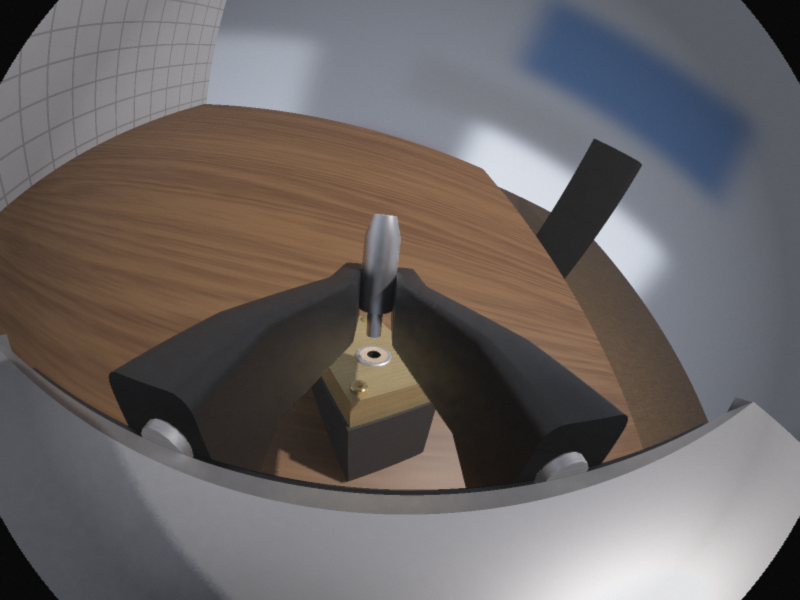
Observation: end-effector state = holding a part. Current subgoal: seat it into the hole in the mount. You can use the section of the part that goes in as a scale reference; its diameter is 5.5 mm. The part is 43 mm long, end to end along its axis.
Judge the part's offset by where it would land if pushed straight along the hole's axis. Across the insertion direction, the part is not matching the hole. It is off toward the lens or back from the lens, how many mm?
Toward the lens, 11.2 mm.

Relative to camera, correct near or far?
Far

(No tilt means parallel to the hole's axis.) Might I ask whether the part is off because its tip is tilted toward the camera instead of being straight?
Yes

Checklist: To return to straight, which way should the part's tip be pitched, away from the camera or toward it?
The tip should be pitched 4° away from the camera.

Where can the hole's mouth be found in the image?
[373, 354]

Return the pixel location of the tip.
[373, 336]

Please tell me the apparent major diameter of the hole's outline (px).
14

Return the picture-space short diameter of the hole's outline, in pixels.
8

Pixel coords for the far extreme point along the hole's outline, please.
[374, 350]

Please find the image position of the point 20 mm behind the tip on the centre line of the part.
[378, 282]

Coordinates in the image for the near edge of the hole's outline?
[373, 358]

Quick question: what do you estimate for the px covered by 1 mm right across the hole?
2.4

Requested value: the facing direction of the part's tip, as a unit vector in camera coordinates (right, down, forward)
[-0.11, 0.94, 0.32]

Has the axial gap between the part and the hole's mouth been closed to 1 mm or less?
No

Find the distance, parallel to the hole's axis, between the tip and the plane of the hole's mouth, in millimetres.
15.3 mm

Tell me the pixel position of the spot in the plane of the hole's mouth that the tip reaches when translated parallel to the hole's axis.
[370, 370]
